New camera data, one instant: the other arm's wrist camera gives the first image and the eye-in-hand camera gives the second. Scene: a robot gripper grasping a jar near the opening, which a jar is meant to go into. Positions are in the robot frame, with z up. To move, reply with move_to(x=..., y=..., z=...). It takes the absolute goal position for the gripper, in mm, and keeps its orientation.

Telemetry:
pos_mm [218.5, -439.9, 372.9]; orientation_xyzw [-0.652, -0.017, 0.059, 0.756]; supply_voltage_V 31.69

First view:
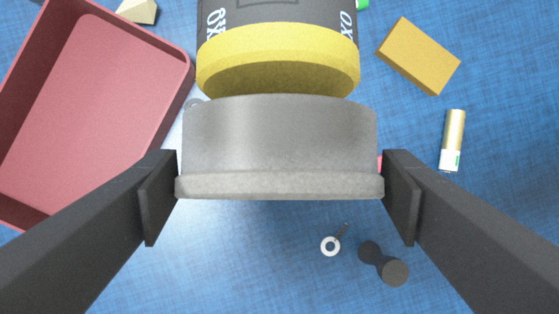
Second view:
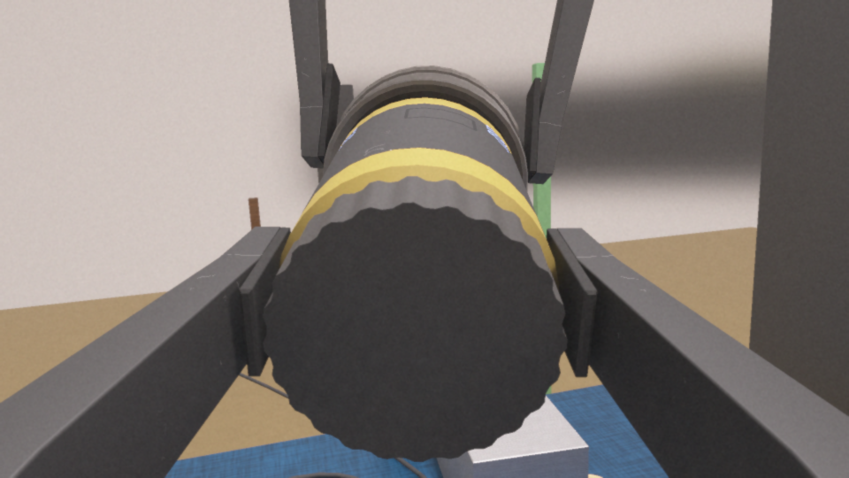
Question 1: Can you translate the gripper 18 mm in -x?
move_to(x=200.5, y=-439.9, z=372.9)
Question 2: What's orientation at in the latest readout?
[-0.652, -0.017, 0.059, 0.756]
